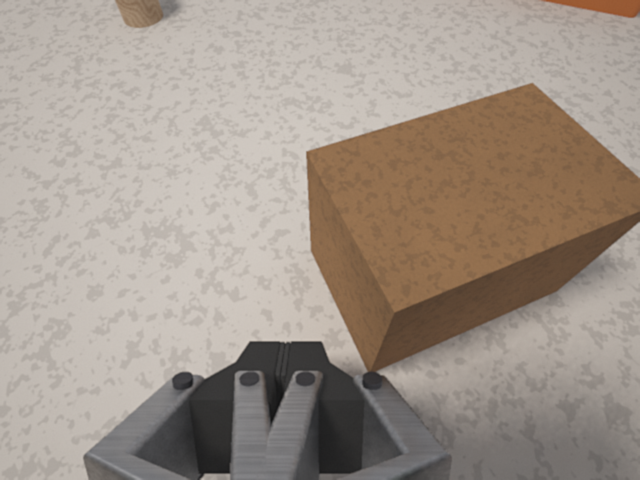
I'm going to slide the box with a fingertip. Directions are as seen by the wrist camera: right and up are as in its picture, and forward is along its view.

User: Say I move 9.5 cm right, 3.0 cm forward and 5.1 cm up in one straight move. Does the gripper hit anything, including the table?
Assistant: Yes.

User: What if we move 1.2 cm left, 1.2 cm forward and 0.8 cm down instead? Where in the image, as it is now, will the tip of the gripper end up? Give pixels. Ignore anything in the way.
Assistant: [252, 387]

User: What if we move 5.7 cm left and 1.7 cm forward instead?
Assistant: [115, 356]

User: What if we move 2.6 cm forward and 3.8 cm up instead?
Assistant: [293, 238]

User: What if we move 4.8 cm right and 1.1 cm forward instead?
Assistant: [441, 361]

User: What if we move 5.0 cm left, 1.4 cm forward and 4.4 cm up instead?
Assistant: [133, 221]
